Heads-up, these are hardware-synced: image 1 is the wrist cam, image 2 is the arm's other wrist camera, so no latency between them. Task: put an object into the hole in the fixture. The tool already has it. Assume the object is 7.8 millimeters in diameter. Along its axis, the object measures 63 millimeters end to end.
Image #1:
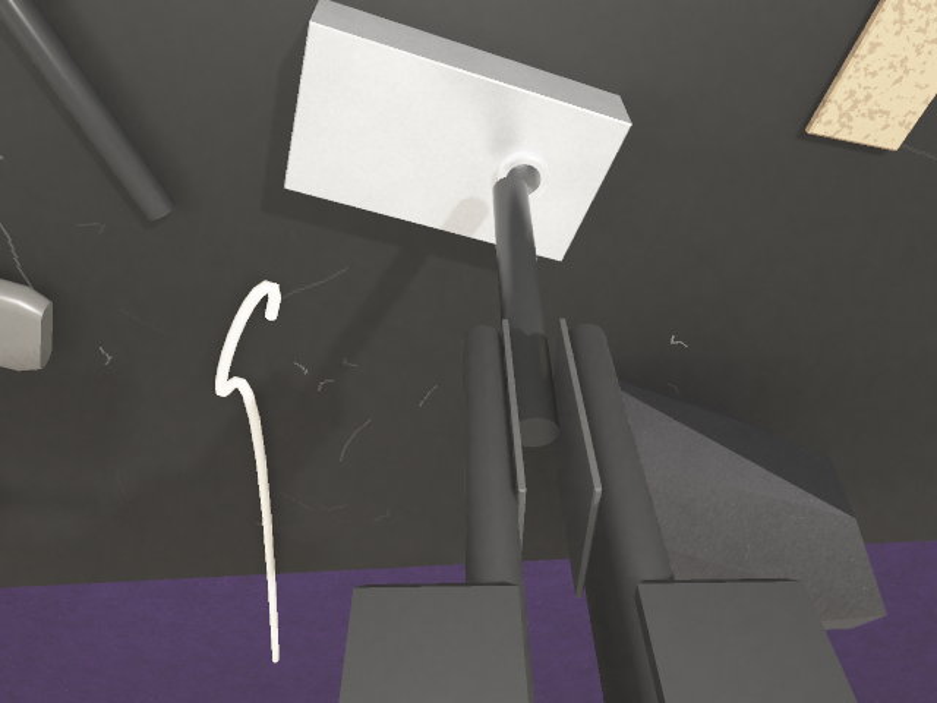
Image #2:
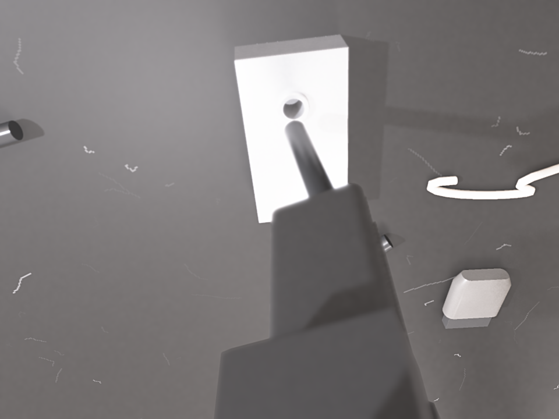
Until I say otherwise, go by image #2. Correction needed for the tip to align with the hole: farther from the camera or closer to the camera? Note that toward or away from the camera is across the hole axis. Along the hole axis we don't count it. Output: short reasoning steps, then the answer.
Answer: Image #2: tip at (294, 130), hole at (293, 109)
Image #1: tip at (510, 191), hole at (523, 180)
Let g be the gap along the axis, d the offset away from image #2's camera, and s the offset to the right in image #2
s ≈ -1.4 mm
In image #2 it looks 7.1 mm out along the axis: 0.42 g + 0.91 d + 0.01 s = 7.1
In image #1 it looks 1.8 mm out along the axis: 0.5 g - 0.31 d + 0.81 s = 1.8
Solving: g = 8.3 mm, d = 4.0 mm
So: closer
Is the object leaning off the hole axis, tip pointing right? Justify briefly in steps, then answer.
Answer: Tip at (294, 130)
30 mm back along its center line: (313, 174)
If it were straight, that would be at (305, 177)
The difference has a component of 8.5 px right
At about 3.43 px/mm, that's 8.5 / 3.43 = 2.5 mm
Its back end leans asin(2.5 / 30) = 5° that way, so its tip points left
So: no
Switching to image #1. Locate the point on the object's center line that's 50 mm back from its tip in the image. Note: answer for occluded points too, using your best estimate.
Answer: (527, 367)
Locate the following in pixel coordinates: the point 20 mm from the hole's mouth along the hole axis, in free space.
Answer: (530, 229)
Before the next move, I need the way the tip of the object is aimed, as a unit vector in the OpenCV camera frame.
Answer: [-0.01, -0.75, 0.66]
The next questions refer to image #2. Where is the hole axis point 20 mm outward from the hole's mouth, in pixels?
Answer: (300, 135)
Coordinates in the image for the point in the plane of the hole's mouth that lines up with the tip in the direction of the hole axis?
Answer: (292, 119)
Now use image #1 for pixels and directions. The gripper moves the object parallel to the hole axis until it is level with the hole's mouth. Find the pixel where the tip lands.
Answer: (507, 172)
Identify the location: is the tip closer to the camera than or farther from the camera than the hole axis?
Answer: closer
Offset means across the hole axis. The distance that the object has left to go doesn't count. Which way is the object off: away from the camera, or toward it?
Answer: toward
